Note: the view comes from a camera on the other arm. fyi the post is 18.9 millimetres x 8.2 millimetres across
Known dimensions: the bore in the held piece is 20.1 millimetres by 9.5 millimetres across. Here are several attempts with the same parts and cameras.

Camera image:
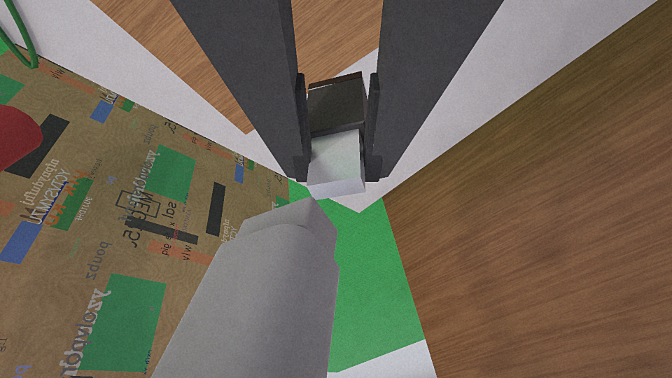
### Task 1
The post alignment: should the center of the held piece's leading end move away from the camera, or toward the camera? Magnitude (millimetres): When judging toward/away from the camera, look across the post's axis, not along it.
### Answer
Toward, 5.5 mm
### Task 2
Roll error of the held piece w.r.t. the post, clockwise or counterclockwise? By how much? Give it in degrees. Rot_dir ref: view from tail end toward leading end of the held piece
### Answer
Counterclockwise, 14°

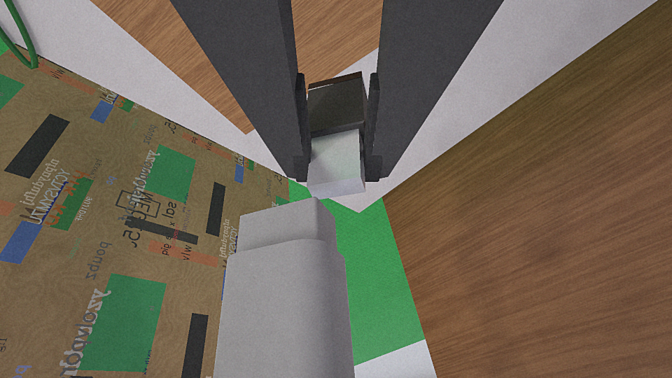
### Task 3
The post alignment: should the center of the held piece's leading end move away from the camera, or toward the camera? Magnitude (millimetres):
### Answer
Toward, 5.8 mm
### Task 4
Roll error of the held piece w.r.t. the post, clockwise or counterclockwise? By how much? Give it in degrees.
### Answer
Counterclockwise, 5°

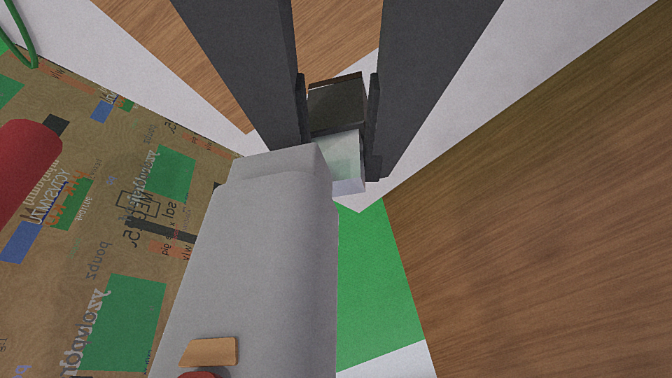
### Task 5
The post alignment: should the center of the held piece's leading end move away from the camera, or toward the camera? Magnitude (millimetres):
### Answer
Away, 8.3 mm
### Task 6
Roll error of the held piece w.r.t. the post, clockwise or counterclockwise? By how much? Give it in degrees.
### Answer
Counterclockwise, 1°
